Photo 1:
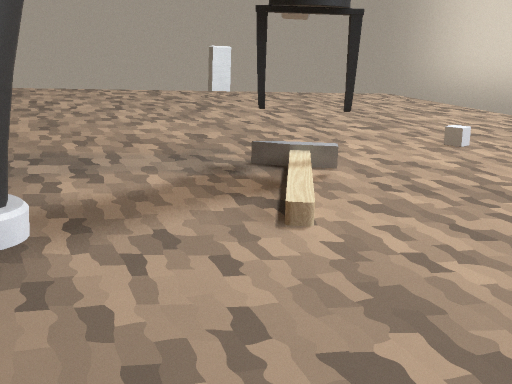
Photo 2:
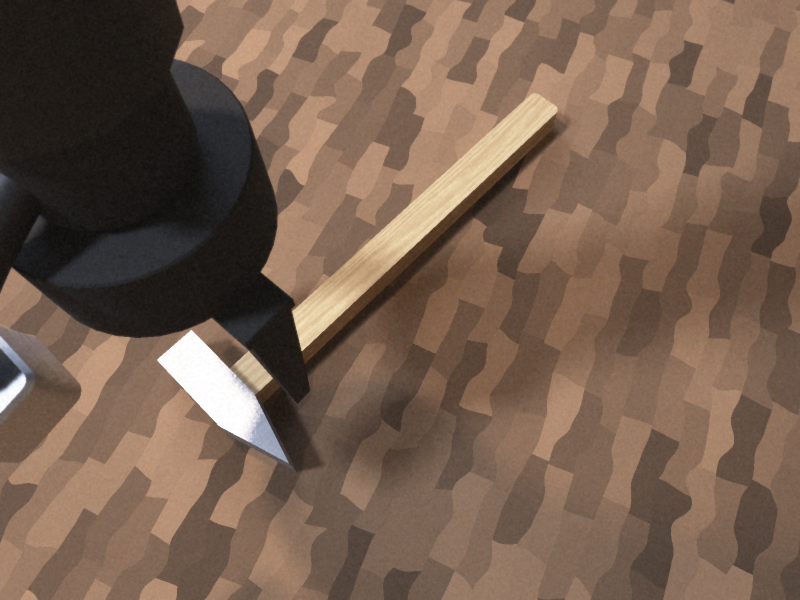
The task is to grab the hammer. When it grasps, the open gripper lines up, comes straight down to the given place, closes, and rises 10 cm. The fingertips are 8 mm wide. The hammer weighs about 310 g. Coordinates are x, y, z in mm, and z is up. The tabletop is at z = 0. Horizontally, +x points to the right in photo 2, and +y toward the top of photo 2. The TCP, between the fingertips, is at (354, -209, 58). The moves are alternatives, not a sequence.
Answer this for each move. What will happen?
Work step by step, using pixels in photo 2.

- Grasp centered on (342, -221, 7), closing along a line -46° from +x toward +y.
Open fingertips: (189, 343) and (280, 446)
Their height above the table: 7 mm
Way in: a finger hits the hammer at (269, 445).
Answer: A finger hits the hammer on the way in.

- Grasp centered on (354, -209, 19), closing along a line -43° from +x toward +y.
Open fingertips: (203, 314) and (305, 411)
Their height above the table: 19 mm
Way in: clear.
Between the pads: nothing. They close 3 mm short of it.
Answer: The fingers miss it, and close on air.

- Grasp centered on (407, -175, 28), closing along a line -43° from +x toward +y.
Open fingertips: (305, 248) and (411, 340)
Their height above the table: 28 mm
Way in: clear.
Between the pads: nothing. They close 12 mm short of it.
Answer: The fingers miss it, and close on air.

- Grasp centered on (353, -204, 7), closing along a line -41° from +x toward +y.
Open fingertips: (207, 316) and (308, 406)
Their height above the table: 7 mm
Way in: clear.
The fingers overlap it by 9 mm from their tips.
Width at the pads: 19 mm
Once gripped, the pads press on it head-on.
Weight: about 310 g
Center of mass: (255, 369), 5 mm horizontally from the middle of where it's gripped
The pads can hold that.
Answer: It's held firmly, and lifts cleanly.

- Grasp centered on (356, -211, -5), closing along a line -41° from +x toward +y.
Open fingertips: (217, 338) and (317, 427)
Their height above the table: -5 mm
Way in: a finger hits the table at (209, 339).
Answer: A finger hits the table on the way in.
